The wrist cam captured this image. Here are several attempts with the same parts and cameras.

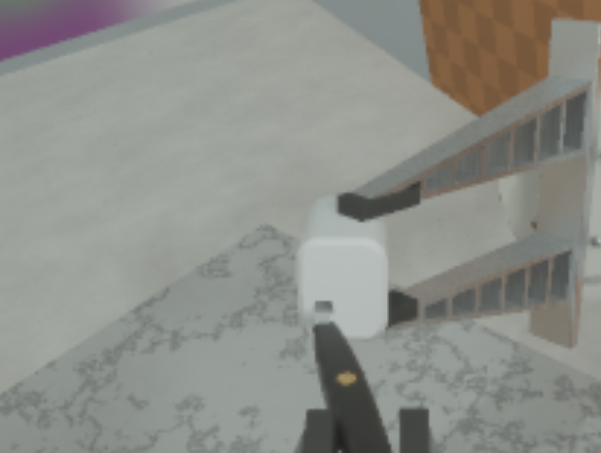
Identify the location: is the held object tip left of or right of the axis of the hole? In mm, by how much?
0.8 mm left
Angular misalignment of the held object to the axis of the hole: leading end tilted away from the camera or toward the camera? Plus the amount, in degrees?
3° away
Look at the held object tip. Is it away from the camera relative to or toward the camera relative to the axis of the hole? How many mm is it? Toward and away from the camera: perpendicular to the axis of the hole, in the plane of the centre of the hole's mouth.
1.9 mm toward

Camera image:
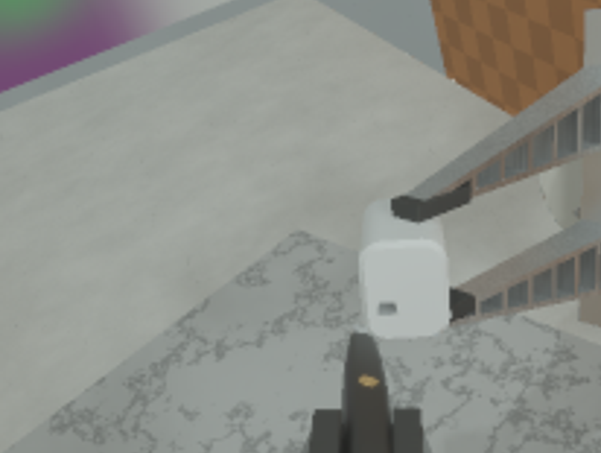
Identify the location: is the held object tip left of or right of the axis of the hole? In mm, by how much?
7.5 mm left
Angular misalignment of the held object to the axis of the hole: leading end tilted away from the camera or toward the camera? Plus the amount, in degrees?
5° away
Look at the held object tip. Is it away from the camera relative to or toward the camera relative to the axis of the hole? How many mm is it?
0.6 mm toward

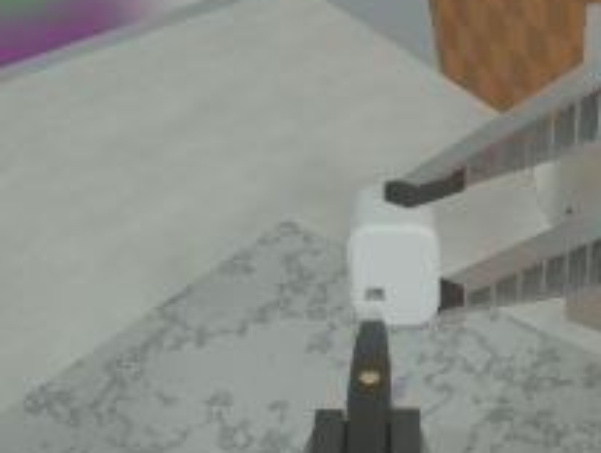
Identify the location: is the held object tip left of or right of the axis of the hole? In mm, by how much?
0.0 mm
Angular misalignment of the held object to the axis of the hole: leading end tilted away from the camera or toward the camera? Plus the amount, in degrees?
0°
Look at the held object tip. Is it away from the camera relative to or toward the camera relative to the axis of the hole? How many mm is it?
0.0 mm

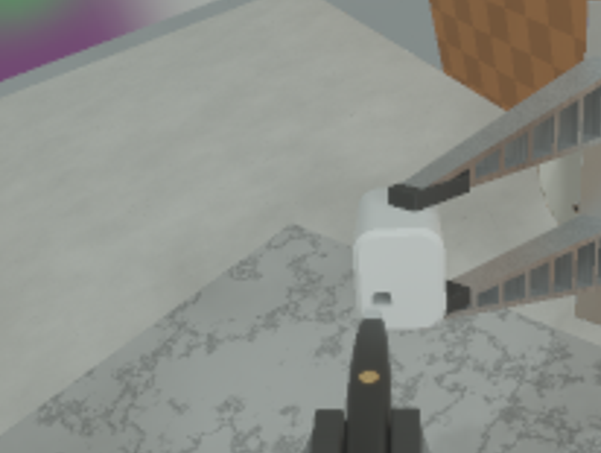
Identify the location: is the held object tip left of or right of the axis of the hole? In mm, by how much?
2.2 mm left
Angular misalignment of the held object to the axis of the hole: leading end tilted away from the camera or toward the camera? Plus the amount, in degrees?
0°
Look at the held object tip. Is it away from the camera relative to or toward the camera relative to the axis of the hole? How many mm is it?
1.0 mm toward

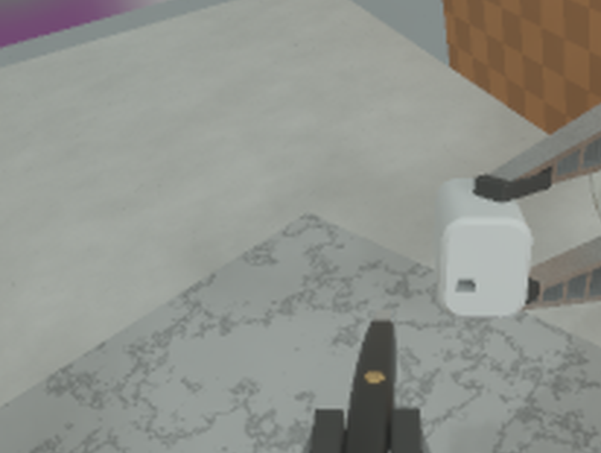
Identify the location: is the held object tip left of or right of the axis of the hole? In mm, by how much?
23.6 mm left
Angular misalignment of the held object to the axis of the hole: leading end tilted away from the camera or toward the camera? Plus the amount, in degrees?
0°

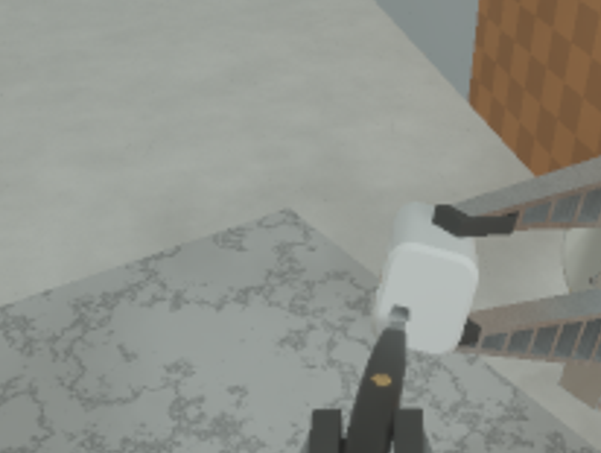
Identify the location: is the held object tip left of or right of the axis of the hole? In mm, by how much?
0.2 mm left
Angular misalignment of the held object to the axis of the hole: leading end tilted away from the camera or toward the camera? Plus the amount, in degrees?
1° away
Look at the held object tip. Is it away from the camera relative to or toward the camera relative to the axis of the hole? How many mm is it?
1.7 mm away

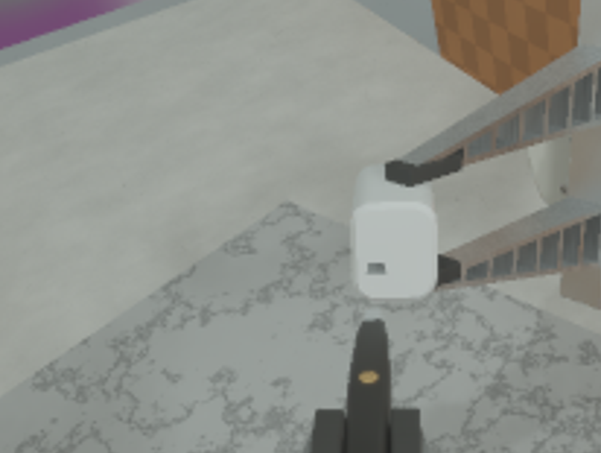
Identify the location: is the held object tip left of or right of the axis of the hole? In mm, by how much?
0.1 mm left
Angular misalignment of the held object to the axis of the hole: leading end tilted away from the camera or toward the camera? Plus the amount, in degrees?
1° away
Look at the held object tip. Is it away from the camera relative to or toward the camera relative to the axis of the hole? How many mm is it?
1.8 mm away

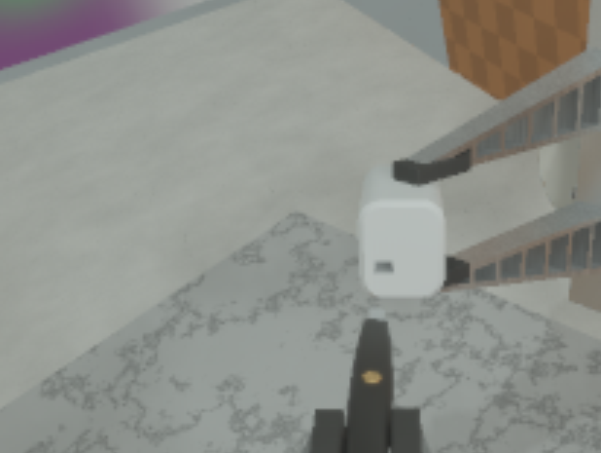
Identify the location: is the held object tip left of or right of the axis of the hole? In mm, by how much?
1.2 mm left
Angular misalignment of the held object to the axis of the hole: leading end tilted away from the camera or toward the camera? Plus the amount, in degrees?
0°
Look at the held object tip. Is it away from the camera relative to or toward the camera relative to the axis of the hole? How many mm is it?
3.0 mm away
